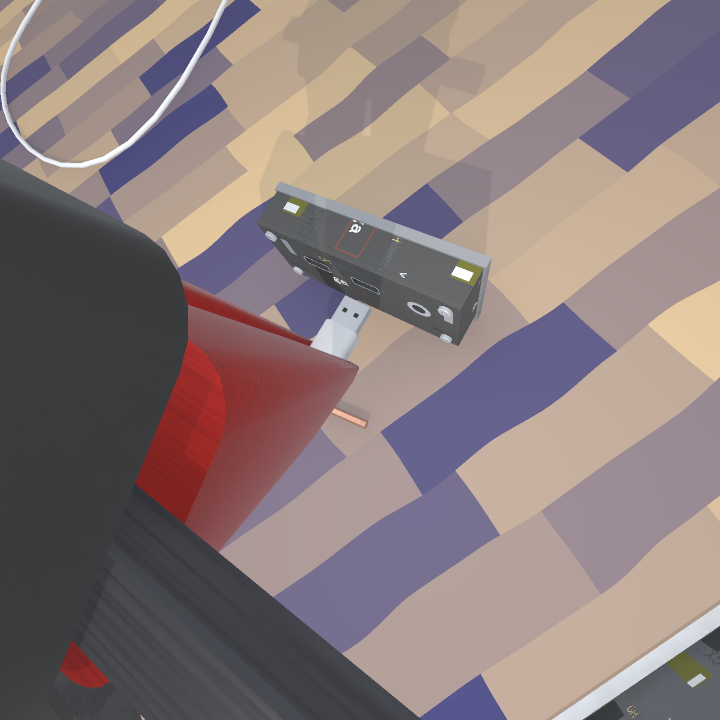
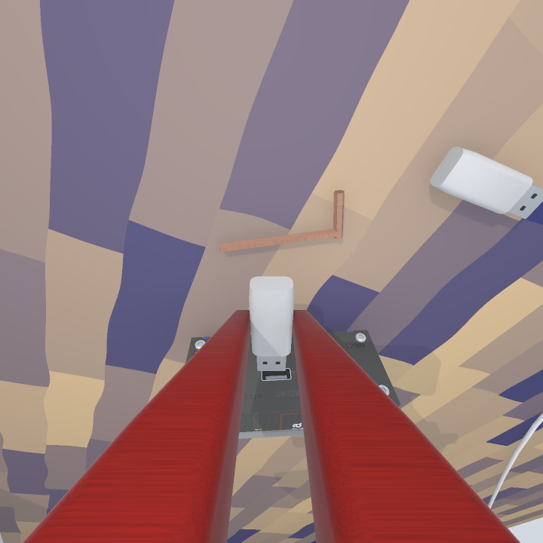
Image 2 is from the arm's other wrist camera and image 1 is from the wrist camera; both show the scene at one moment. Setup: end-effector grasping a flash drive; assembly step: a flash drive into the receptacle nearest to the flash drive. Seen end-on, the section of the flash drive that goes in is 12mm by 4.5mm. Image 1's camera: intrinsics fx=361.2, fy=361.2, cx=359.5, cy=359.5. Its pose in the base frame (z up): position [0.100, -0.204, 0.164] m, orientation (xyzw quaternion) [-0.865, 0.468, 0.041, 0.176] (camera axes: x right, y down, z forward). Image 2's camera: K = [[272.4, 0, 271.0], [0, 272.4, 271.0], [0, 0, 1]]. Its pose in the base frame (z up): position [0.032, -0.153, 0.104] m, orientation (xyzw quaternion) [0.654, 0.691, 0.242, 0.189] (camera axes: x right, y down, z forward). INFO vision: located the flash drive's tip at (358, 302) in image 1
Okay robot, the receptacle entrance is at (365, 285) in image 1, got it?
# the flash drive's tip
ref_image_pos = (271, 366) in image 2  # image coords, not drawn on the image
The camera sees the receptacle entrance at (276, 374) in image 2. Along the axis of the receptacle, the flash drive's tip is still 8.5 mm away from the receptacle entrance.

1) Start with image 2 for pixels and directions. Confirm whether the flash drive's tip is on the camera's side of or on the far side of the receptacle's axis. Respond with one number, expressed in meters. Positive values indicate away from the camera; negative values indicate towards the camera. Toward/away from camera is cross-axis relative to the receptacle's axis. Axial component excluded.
-0.0019
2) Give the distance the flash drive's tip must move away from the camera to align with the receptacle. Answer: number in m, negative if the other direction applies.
+0.0019
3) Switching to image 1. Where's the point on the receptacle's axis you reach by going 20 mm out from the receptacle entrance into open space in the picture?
(341, 326)
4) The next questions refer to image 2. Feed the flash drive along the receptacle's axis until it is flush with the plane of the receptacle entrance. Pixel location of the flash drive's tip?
(271, 378)
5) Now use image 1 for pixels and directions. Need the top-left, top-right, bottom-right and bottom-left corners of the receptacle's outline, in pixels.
(351, 277), (377, 288), (379, 294), (354, 282)
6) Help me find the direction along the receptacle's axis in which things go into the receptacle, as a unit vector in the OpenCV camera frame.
[0.50, -0.86, 0.12]
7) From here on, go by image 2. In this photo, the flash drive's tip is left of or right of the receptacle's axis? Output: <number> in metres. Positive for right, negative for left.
-0.0021
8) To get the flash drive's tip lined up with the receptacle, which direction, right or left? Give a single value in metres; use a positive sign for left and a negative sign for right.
-0.0021
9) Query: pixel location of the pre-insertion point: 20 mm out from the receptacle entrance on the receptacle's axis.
(276, 345)
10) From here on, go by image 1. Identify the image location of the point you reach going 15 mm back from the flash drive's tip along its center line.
(339, 334)
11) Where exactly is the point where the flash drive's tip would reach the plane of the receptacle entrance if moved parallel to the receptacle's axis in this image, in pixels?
(368, 285)
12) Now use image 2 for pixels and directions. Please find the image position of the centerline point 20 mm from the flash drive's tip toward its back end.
(271, 335)
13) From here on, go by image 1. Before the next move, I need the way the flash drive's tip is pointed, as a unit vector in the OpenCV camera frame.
[0.50, -0.86, 0.12]
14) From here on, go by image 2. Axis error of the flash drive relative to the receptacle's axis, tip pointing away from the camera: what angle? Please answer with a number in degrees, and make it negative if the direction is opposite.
0.0
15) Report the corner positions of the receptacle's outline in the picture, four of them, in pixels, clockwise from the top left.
(261, 369), (289, 368), (290, 378), (262, 380)
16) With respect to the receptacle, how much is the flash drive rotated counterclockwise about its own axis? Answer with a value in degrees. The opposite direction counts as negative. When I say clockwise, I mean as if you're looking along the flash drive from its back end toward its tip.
-3.2
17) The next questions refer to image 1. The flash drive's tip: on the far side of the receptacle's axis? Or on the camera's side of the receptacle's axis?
camera's side
